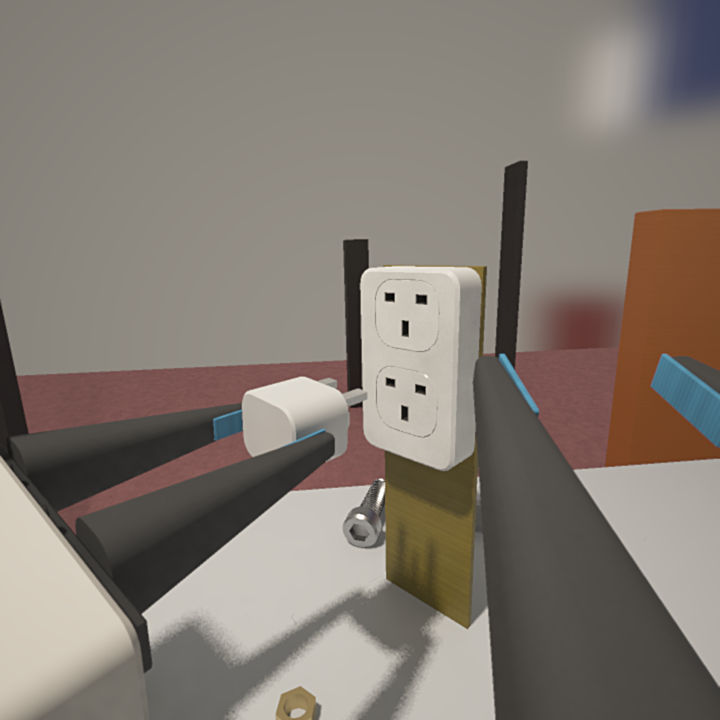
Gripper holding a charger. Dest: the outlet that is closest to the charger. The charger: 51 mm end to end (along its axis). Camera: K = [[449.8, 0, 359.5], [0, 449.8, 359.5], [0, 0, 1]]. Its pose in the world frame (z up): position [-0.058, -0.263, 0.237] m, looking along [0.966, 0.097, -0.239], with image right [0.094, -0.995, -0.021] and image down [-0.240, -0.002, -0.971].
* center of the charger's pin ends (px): [347, 405]
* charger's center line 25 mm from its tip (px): [310, 418]
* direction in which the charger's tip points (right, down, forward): [0.70, -0.19, 0.69]
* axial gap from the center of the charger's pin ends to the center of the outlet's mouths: 42.9 mm
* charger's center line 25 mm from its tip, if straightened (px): [311, 418]
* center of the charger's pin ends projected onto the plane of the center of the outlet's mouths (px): [398, 386]
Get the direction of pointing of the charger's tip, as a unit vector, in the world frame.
[0.78, -0.63, 0.00]
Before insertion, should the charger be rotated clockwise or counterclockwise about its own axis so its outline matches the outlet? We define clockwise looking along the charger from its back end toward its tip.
counterclockwise
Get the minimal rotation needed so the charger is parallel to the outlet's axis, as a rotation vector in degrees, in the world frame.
[0, 0, 1]
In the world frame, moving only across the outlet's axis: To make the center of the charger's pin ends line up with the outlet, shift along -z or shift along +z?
-z
